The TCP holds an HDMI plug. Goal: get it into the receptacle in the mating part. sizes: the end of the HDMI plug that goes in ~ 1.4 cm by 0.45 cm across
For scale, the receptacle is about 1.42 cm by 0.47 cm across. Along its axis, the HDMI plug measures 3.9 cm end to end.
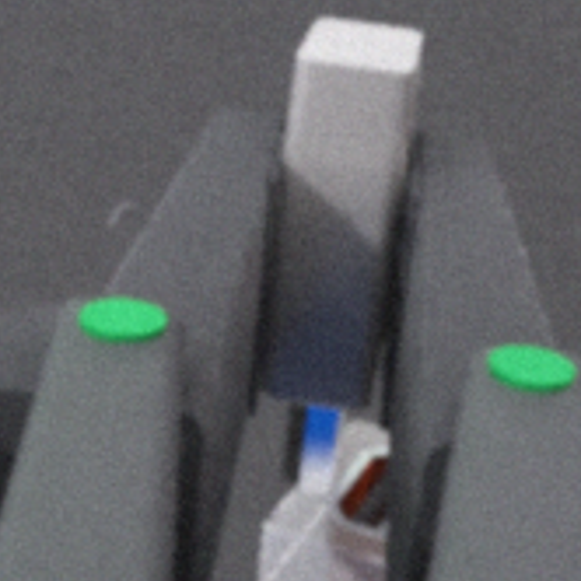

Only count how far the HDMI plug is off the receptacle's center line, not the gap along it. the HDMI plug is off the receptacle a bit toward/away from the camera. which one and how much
away, 3.8 mm

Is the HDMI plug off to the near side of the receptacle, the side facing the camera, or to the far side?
far

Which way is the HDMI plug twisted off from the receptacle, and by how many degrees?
Counterclockwise, 14°

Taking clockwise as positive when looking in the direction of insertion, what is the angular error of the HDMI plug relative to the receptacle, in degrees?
-14°

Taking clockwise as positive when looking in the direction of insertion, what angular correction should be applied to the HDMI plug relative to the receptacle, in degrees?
14°

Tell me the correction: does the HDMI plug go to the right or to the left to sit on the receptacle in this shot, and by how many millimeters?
To the right, 6.3 millimeters

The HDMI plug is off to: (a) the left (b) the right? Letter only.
a
